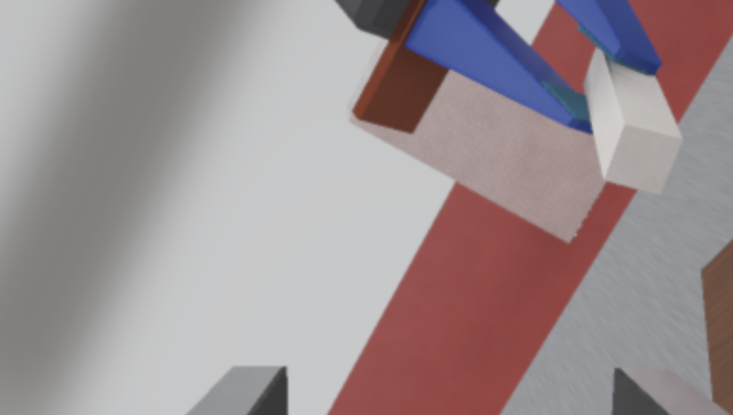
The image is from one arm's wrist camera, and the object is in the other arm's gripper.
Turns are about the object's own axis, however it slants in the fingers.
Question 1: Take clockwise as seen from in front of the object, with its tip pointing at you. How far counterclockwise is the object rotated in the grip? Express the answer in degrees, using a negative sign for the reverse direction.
15.5
